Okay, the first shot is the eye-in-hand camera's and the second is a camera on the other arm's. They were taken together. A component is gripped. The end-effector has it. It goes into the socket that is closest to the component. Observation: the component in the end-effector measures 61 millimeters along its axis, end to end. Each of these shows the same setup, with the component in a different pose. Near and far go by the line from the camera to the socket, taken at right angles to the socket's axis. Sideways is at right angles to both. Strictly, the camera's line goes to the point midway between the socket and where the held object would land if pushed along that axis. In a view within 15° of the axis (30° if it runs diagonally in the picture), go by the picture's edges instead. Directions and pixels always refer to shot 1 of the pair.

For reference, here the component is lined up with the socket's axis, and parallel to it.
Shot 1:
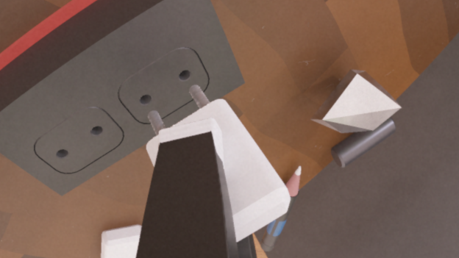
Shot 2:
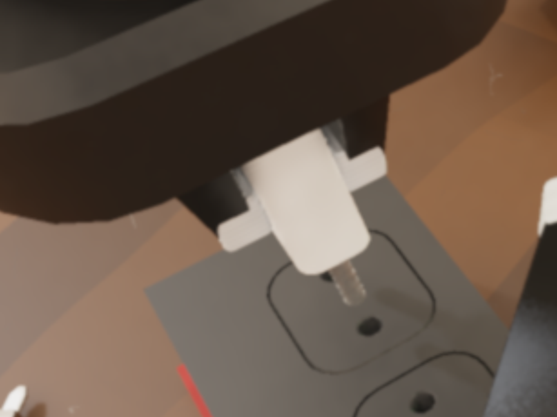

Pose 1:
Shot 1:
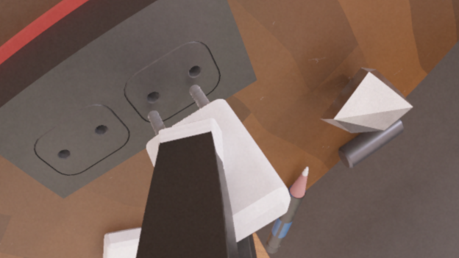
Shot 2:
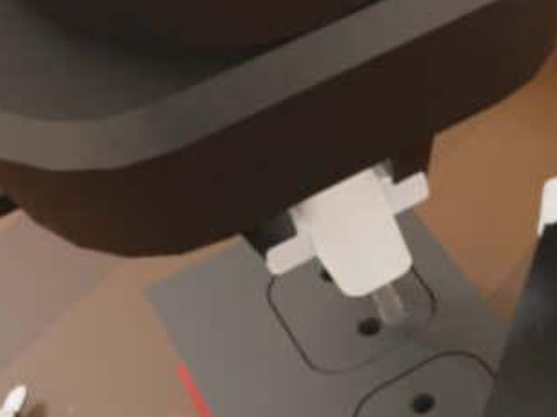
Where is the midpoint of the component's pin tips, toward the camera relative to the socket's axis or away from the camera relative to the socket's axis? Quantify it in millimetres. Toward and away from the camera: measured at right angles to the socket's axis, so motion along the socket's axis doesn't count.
away, 5 mm

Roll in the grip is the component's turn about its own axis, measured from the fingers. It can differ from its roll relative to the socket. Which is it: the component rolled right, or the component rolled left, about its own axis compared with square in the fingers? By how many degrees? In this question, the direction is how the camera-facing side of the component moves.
0°

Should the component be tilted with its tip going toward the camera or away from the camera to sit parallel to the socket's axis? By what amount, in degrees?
0°

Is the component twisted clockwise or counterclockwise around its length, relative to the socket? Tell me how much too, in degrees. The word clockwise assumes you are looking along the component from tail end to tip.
0°

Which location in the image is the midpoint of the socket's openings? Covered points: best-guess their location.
(174, 84)

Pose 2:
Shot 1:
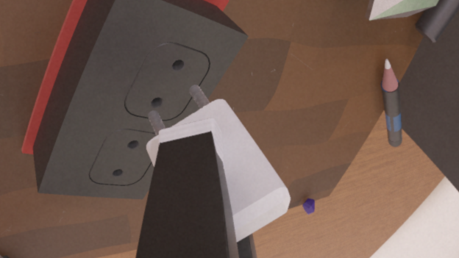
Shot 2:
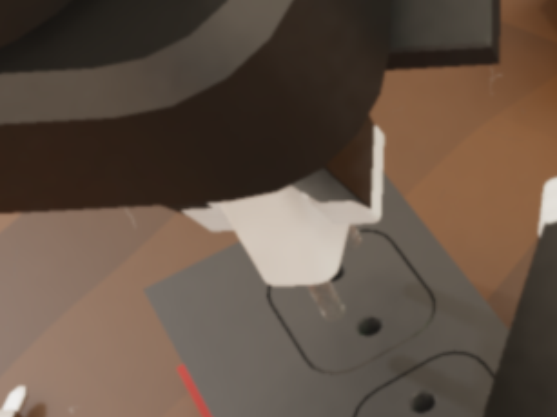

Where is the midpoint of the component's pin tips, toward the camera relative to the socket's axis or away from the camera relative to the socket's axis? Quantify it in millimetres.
away, 2 mm

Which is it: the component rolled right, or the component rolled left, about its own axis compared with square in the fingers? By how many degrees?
0°

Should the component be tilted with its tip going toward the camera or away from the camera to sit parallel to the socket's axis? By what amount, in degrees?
0°

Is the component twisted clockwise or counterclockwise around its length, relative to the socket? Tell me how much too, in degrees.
clockwise, 35°

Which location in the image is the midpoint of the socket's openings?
(167, 84)
